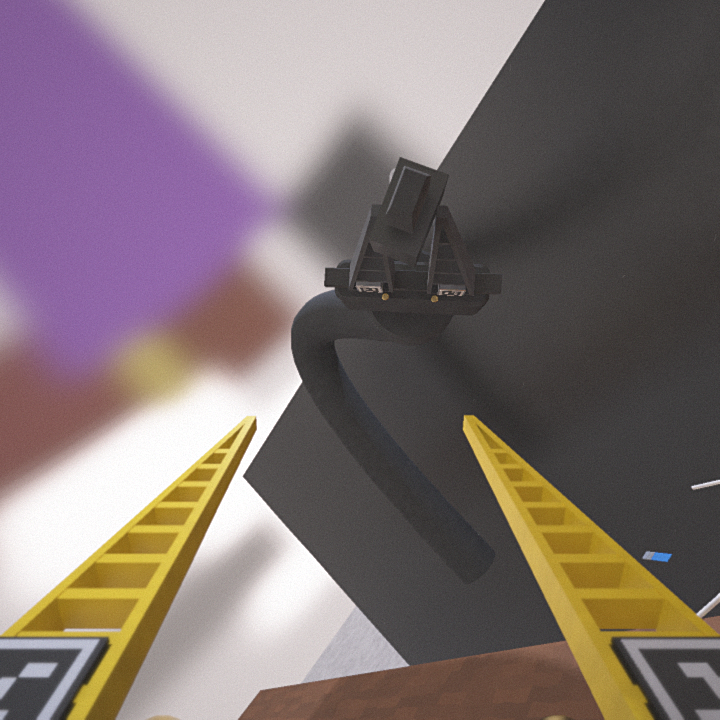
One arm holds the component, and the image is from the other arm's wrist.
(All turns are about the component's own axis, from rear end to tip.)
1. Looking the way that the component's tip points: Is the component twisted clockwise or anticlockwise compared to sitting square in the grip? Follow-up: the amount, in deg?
Anticlockwise, 18°

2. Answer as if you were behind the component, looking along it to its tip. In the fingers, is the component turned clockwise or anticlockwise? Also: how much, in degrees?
Anticlockwise, 18°

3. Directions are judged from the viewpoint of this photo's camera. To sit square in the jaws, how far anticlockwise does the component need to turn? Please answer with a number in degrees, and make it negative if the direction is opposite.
18

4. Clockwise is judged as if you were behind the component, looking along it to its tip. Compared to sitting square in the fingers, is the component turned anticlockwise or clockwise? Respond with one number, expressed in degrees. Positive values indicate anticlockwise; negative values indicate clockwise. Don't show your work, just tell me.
18
